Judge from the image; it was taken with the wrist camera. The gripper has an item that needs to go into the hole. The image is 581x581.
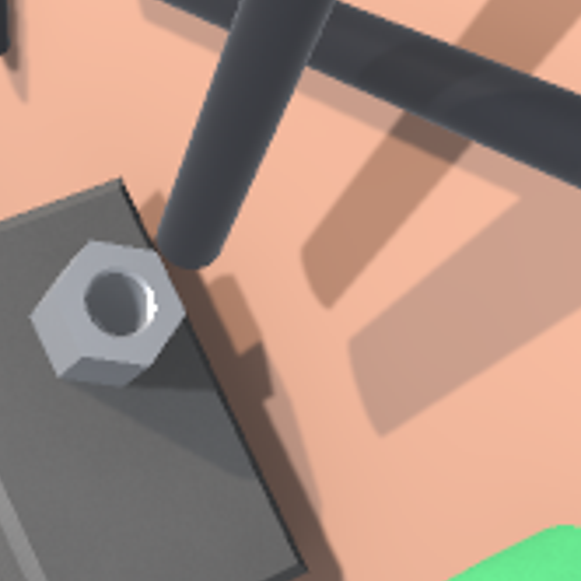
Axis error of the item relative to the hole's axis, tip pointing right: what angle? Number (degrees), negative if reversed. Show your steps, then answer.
Tip at (189, 239)
30 mm back along its center line: (242, 110)
If it were straight, that would be at (289, 147)
The difference has a component of 44.5 px left
At about 8.94 px/mm, that's 44.5 / 8.94 = 5.0 mm
Its tail end leans asin(5.0 / 30) = 10° that way, so its tip points right
Answer: 10
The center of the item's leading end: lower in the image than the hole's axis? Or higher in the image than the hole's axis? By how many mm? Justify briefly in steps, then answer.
Tip at (189, 239), hole at (120, 303)
Gap along the axis ≈ 24.6 mm
Pushed straight in, it lands at (126, 297)
Its miss has a component of 6.7 px up in the image
Scale that way ≈ 7.09 px/mm
Offset = 6.7 / 7.09 = 0.9 mm
Answer: higher, 0.9 mm
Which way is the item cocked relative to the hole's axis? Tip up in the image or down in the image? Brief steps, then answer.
Tip at (189, 239)
30 mm back along its center line: (242, 110)
If it were straight, that would be at (289, 147)
The difference has a component of 32.6 px up in the image
At about 8.88 px/mm, that's 32.6 / 8.88 = 3.7 mm
Its tail end leans asin(3.7 / 30) = 7° that way, so its tip points down in the image
Answer: down
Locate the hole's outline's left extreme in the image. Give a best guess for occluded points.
(88, 299)
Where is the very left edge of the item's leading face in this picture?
(156, 237)
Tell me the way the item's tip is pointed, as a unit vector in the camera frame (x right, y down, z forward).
[-0.18, 0.37, 0.91]
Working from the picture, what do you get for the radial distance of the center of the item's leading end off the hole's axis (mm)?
1.3 mm
